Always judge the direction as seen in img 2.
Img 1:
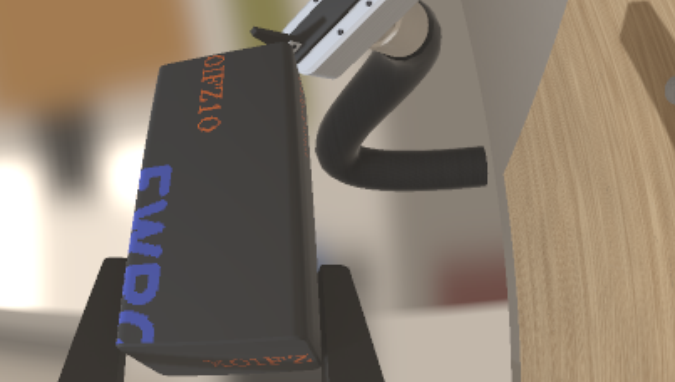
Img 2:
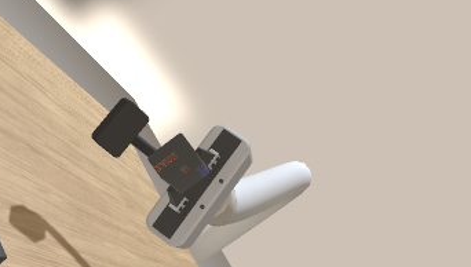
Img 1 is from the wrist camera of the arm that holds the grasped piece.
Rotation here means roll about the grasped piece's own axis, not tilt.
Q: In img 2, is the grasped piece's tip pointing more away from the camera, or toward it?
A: toward

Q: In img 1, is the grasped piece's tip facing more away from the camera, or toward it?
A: away

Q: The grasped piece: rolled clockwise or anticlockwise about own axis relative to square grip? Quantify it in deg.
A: clockwise, 17 deg

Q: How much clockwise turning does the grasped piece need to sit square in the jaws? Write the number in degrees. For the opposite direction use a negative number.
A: -17
